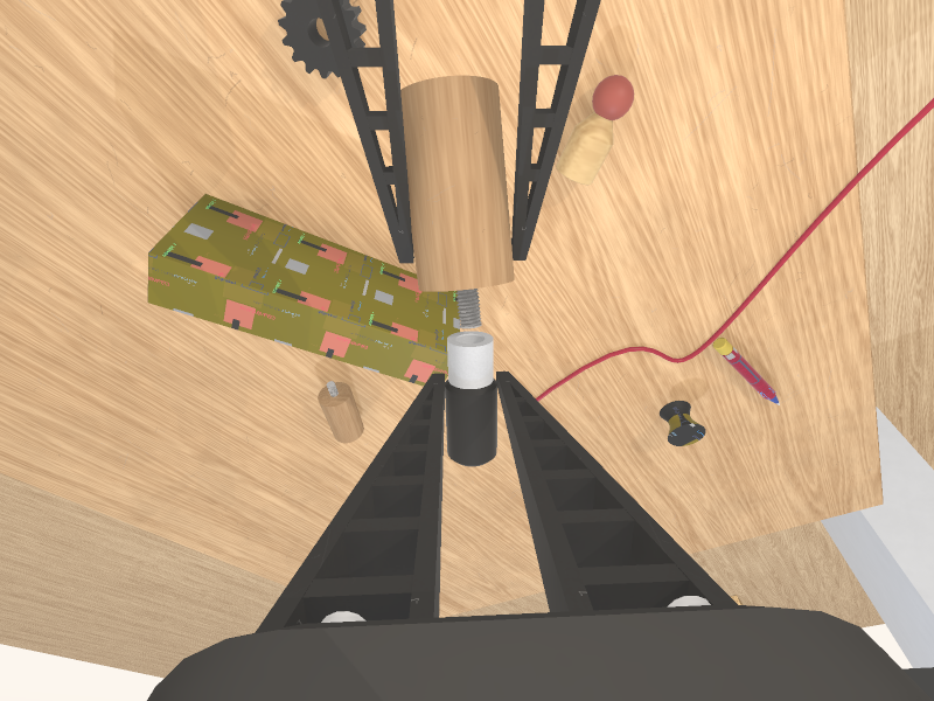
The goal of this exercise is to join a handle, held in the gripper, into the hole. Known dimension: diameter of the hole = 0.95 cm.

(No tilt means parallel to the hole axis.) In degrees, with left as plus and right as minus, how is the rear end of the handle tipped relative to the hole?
+4.9°

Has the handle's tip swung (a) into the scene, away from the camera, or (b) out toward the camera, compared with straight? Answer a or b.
b

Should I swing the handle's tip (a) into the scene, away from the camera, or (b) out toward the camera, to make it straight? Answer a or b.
a

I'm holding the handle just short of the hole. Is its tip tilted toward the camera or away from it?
Toward the camera.
